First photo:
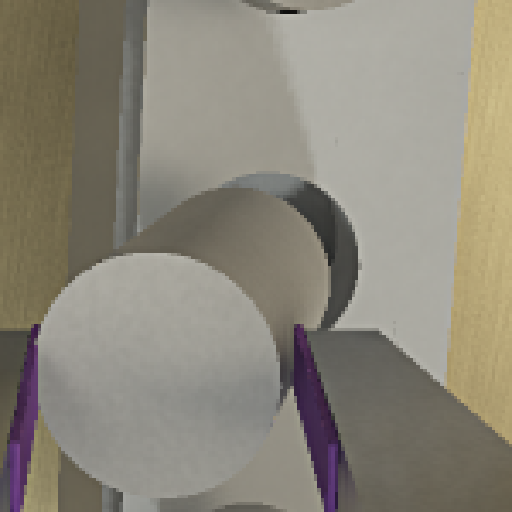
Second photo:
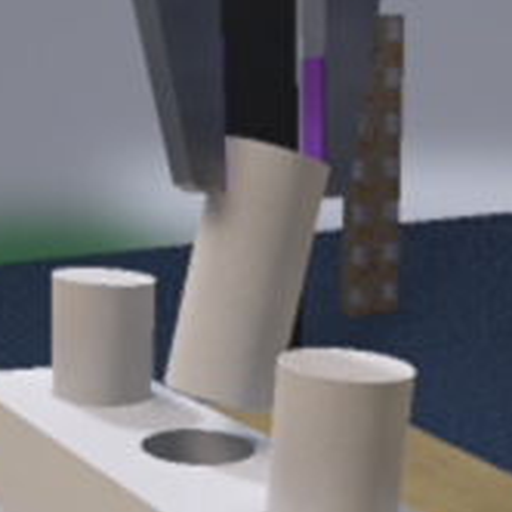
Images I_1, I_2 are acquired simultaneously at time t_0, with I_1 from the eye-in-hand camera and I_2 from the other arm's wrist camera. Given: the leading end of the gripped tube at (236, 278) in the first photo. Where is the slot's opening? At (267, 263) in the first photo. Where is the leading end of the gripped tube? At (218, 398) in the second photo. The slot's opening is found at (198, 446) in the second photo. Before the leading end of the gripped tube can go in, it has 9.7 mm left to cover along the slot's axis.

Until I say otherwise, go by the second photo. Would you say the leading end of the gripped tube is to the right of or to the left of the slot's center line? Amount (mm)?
3.5 mm right

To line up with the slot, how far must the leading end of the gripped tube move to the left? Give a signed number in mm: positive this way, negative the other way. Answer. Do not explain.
3.5

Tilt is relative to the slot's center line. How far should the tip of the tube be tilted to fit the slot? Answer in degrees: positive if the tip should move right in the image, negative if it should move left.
+9°

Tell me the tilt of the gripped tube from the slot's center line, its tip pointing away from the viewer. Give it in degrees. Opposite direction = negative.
-7

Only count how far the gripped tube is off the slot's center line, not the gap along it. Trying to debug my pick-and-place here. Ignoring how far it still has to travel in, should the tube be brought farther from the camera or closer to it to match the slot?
Closer

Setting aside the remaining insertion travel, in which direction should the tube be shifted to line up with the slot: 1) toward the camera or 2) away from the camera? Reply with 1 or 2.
1

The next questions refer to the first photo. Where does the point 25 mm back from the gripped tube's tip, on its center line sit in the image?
(202, 319)

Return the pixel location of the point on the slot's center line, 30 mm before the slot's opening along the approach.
(290, 308)

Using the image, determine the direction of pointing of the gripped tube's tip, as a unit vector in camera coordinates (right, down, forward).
[0.21, -0.15, 0.97]

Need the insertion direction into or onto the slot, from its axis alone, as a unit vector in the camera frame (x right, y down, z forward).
[0.00, -0.14, 0.99]

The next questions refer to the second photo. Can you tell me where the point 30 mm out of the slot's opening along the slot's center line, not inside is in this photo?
(205, 301)

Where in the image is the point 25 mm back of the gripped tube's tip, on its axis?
(245, 279)

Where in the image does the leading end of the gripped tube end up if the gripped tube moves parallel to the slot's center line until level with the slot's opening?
(216, 442)

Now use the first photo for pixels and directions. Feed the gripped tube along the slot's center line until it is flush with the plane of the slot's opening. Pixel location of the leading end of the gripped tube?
(231, 265)
